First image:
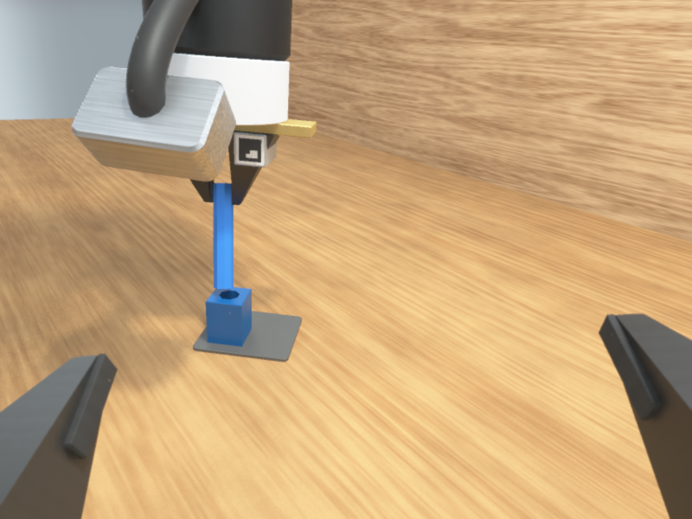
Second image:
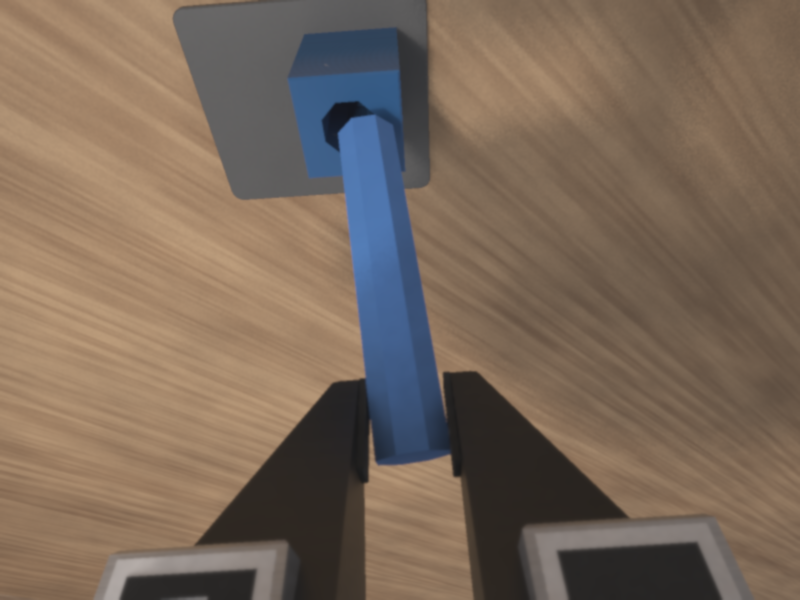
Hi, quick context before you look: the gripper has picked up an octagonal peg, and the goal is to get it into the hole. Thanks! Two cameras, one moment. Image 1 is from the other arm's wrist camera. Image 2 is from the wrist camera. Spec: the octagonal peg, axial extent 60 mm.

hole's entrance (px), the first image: [229, 294]
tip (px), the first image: [223, 287]
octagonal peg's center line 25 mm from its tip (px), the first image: [223, 245]
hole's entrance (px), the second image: [350, 129]
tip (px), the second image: [366, 137]
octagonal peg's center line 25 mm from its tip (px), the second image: [382, 245]
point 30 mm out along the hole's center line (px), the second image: [341, 213]
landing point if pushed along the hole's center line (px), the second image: [367, 127]
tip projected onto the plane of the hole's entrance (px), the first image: [223, 294]

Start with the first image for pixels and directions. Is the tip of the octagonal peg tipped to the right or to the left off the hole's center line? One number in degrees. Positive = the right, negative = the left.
-1.3

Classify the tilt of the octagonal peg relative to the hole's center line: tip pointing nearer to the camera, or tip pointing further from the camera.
nearer

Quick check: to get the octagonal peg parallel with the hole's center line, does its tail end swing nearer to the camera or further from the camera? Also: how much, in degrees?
20.6 degrees nearer

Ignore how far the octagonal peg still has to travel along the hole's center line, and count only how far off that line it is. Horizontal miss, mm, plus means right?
-3.2 mm

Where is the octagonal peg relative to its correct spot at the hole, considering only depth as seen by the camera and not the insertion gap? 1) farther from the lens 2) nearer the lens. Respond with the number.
1

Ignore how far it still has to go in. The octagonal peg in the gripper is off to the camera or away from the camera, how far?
Away from the camera, 1.1 mm.

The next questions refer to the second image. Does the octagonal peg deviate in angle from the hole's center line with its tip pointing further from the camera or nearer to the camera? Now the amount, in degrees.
18.7 degrees nearer

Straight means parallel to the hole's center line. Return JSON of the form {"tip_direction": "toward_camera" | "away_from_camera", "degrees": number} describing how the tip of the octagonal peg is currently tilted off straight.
{"tip_direction": "toward_camera", "degrees": 18.7}

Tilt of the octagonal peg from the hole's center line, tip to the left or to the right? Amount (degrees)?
8.9 degrees left

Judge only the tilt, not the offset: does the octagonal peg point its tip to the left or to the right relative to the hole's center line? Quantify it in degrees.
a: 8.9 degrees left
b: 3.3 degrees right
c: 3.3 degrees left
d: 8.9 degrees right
a
